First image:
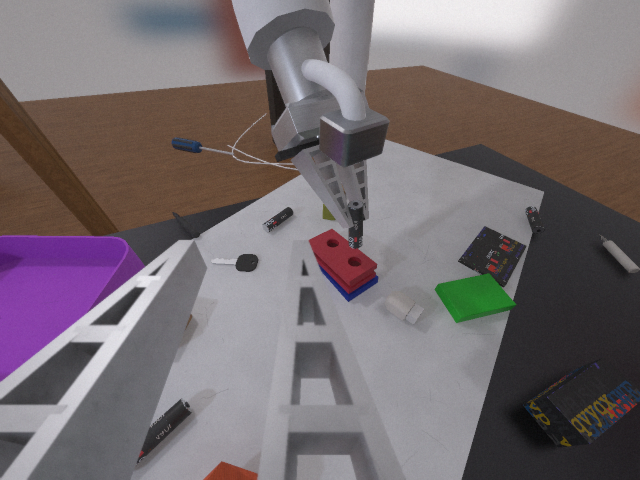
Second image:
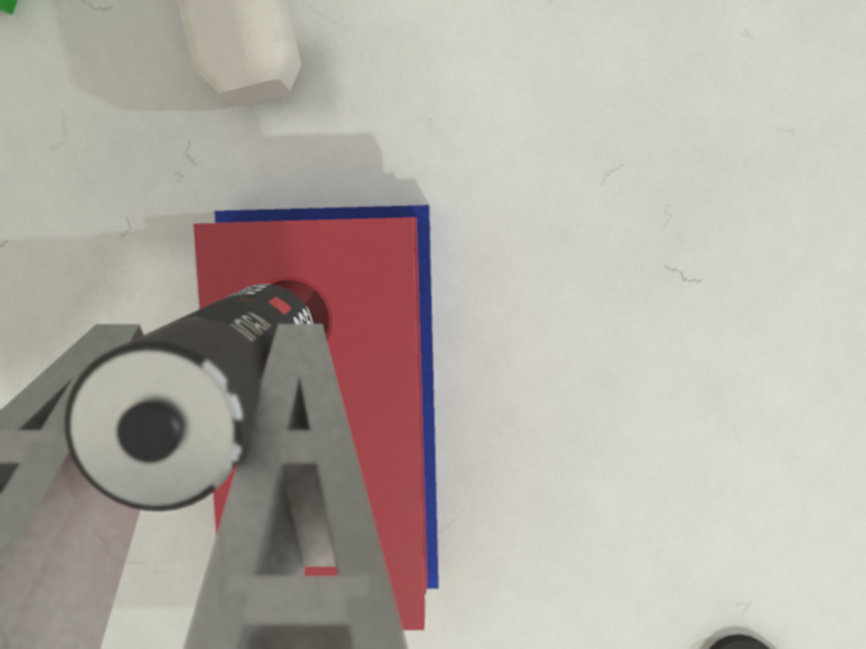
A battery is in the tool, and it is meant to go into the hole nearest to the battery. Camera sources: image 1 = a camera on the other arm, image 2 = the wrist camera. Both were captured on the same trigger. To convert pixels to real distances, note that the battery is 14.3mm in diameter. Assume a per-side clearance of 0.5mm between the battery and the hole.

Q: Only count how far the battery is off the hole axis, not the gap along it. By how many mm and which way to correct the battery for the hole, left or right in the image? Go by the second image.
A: 3 mm left
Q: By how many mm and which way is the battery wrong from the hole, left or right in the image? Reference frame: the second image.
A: 3 mm right
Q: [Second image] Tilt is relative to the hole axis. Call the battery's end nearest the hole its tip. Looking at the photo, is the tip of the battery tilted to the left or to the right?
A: To the left.
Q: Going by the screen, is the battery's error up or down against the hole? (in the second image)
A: The error is up on the screen.
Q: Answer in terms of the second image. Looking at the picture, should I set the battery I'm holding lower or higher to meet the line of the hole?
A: lower
